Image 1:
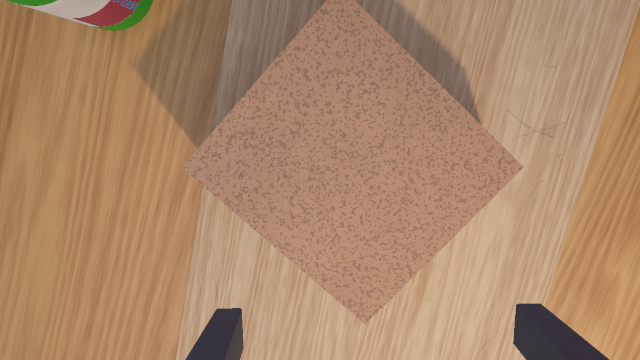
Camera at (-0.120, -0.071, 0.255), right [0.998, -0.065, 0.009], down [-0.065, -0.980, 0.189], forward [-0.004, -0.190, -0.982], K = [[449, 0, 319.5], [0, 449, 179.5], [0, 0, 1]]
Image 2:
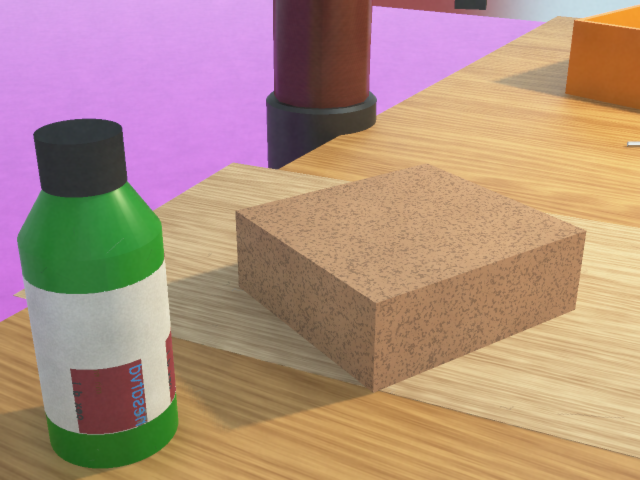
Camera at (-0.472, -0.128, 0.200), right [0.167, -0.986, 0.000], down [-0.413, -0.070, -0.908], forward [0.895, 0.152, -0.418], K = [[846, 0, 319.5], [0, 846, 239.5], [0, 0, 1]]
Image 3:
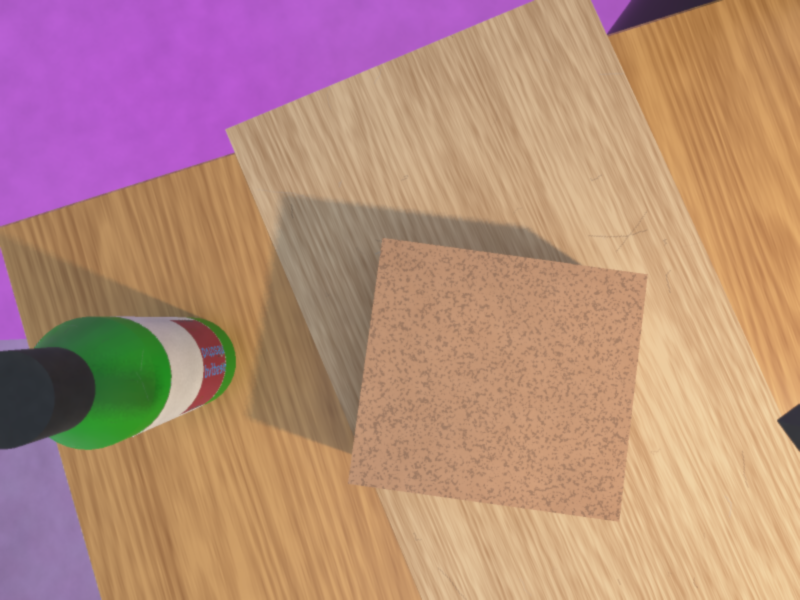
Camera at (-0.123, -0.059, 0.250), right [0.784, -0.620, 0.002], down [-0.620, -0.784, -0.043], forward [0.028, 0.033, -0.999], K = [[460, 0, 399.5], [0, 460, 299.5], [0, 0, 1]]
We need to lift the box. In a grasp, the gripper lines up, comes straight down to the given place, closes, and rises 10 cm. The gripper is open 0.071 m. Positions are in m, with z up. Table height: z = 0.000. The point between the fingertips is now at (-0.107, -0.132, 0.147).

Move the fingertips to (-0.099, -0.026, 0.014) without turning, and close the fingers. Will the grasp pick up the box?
No.
